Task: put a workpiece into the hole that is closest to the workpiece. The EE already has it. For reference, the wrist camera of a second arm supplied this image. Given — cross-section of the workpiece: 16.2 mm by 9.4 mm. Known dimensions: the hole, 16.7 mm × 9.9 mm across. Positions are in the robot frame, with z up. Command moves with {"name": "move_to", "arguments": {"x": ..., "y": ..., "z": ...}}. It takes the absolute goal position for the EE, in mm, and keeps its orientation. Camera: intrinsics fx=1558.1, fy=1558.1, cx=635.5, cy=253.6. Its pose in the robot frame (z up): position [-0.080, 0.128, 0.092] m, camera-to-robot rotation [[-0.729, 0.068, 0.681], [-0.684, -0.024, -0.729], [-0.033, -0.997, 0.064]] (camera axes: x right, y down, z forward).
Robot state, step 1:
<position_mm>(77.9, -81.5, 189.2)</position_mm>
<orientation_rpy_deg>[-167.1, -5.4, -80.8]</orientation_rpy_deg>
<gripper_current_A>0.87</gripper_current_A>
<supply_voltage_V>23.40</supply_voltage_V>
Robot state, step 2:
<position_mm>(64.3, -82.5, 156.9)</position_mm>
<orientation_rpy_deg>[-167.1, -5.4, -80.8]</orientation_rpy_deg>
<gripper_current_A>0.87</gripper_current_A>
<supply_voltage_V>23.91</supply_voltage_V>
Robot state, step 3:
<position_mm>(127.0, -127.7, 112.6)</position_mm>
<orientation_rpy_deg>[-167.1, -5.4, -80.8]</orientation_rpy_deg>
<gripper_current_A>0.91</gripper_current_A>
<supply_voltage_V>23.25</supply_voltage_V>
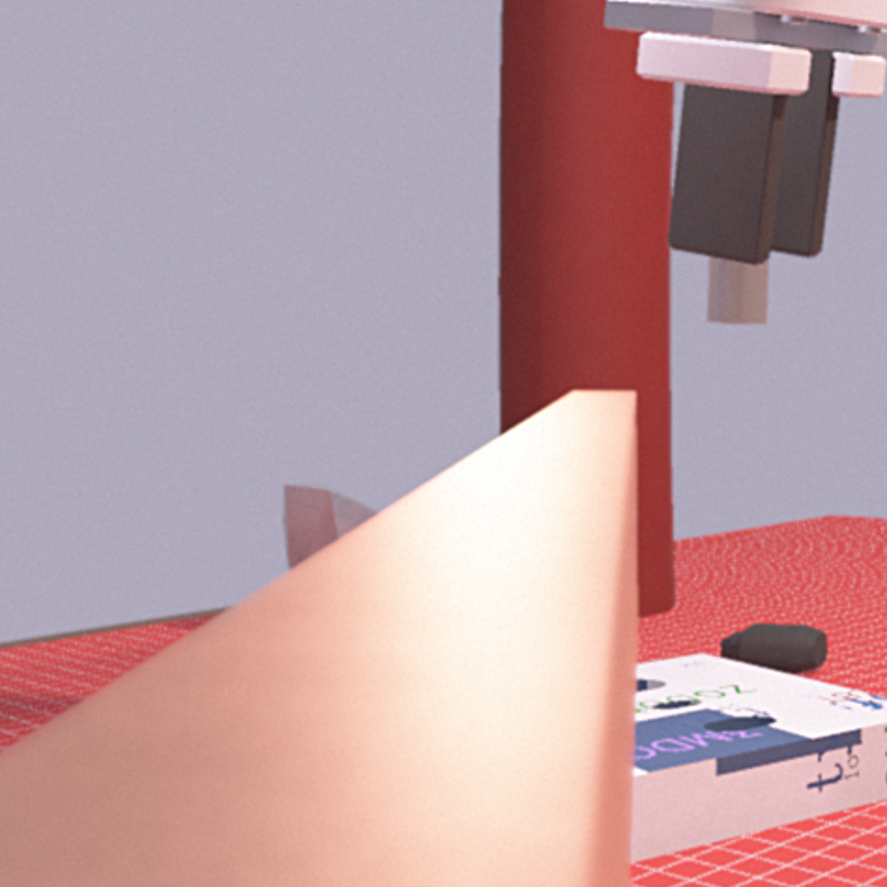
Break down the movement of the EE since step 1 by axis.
(49.1, -46.2, -76.6)
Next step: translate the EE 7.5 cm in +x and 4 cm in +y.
{"name": "move_to", "arguments": {"x": 202.0, "y": -87.7, "z": 112.6}}
